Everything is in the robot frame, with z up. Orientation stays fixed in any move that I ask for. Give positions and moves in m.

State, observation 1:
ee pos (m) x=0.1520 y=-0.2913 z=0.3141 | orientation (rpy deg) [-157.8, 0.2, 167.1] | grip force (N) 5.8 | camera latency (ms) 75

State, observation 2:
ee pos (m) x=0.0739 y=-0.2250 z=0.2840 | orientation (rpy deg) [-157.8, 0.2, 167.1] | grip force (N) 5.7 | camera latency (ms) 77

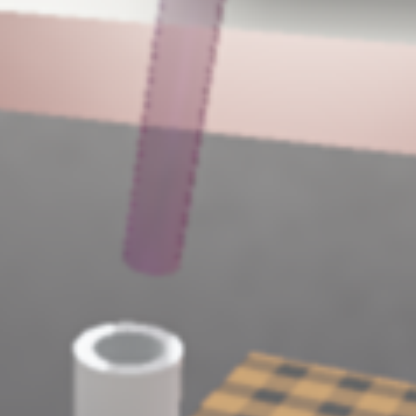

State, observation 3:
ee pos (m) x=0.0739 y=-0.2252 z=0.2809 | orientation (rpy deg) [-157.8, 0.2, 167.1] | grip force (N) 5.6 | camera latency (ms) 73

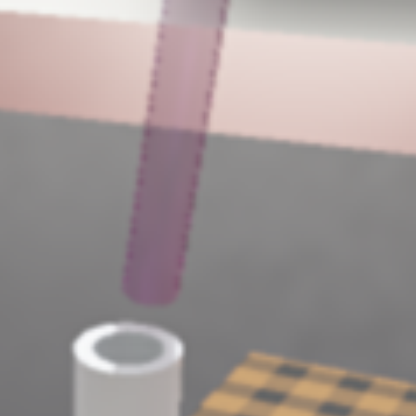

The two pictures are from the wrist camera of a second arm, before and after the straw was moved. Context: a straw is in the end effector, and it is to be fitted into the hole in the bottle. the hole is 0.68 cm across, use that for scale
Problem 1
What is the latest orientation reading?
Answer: [-157.8, 0.2, 167.1]
